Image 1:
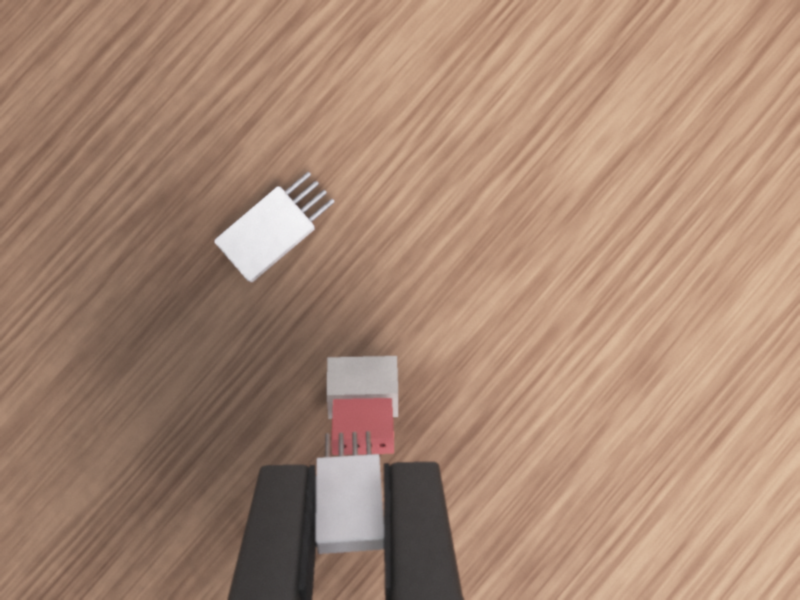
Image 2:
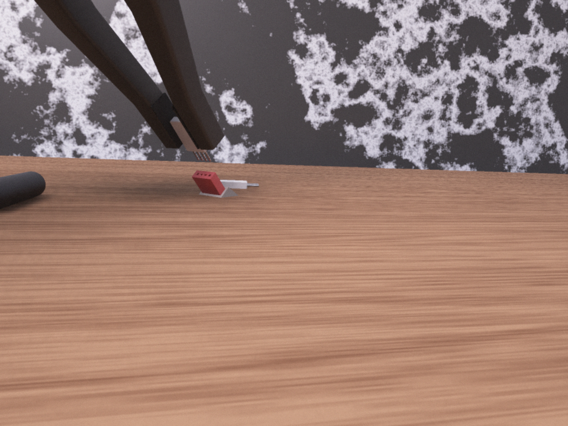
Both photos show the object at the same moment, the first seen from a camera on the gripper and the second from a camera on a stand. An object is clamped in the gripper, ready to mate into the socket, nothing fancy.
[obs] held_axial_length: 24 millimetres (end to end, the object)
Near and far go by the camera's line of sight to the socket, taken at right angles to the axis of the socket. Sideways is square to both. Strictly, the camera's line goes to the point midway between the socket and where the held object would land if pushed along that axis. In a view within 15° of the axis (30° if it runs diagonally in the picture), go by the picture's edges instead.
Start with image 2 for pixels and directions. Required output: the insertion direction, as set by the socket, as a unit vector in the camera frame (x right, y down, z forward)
[0.34, 0.67, 0.66]
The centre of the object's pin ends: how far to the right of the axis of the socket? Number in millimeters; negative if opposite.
4.0
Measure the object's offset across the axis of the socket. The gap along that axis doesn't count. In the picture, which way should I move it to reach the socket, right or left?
left
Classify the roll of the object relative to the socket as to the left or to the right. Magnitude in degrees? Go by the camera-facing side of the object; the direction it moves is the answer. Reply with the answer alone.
right, 1 degree
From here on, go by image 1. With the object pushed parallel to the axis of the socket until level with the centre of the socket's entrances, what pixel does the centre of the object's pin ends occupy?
[347, 423]
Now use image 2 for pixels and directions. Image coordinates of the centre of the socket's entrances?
[203, 174]
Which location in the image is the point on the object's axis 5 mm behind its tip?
[199, 152]
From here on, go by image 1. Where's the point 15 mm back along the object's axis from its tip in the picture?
[349, 499]
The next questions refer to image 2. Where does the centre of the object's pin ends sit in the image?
[204, 160]
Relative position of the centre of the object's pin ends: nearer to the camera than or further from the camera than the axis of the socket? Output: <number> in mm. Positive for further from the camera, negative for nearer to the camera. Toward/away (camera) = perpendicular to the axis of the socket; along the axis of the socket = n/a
6.1
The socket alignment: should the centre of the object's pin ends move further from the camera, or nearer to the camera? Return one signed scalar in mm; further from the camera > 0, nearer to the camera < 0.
-6.1
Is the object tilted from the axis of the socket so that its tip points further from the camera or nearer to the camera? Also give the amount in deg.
further, 2 degrees
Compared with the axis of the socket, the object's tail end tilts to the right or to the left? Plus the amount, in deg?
right, 1 degree
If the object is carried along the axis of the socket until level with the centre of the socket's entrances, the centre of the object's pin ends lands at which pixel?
[206, 164]
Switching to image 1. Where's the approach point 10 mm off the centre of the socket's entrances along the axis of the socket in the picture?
[362, 487]
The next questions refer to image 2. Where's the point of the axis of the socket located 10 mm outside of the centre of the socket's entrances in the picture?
[193, 158]
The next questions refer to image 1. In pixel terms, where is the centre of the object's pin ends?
[347, 433]
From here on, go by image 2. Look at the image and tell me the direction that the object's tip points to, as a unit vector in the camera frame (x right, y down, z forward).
[0.31, 0.66, 0.68]
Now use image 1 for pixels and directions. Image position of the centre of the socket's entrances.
[362, 446]
